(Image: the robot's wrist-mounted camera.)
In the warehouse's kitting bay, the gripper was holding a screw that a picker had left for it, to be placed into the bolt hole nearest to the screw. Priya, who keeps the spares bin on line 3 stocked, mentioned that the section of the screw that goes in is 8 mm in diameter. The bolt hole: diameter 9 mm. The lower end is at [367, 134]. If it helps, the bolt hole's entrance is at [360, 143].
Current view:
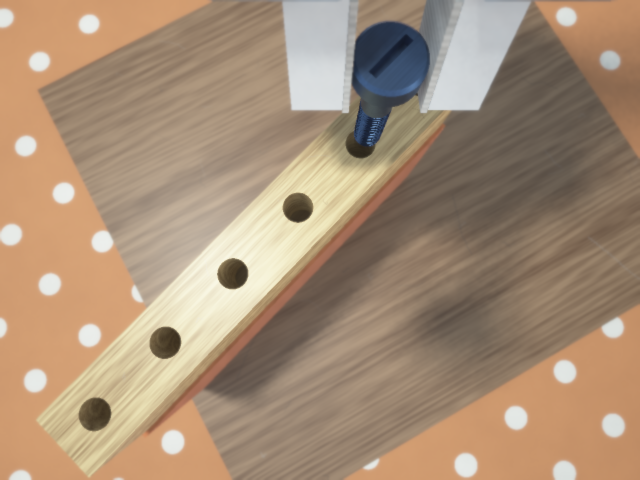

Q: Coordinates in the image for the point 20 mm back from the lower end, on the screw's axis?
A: [375, 106]
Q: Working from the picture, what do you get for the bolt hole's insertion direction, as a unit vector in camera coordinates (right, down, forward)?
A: [0.00, 0.12, 0.99]
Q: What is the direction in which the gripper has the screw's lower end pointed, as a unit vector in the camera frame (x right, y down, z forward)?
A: [0.01, 0.09, 1.00]
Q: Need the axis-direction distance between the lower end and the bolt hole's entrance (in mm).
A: 2 mm
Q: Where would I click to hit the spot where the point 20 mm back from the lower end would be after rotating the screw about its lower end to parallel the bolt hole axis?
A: [376, 103]
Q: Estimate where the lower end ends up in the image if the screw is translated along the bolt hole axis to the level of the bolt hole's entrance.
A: [366, 137]
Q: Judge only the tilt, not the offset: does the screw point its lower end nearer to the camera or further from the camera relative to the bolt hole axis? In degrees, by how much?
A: Further, 2 deg
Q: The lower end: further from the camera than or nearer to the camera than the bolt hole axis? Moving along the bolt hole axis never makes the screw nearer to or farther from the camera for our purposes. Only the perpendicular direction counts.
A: Further
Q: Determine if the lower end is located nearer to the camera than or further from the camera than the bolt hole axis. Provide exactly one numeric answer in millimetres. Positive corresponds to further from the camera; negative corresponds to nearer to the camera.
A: 2
